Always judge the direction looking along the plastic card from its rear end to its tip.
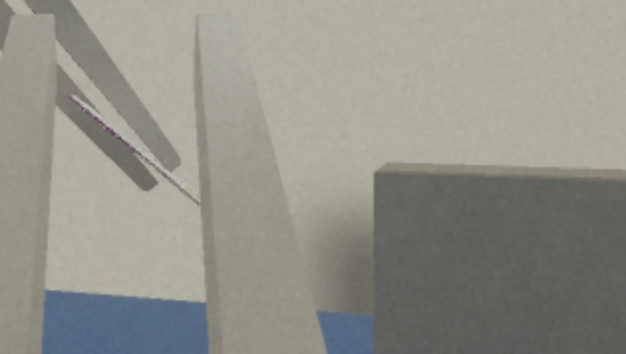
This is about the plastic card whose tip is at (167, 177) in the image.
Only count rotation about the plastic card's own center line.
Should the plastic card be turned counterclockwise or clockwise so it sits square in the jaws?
Counterclockwise
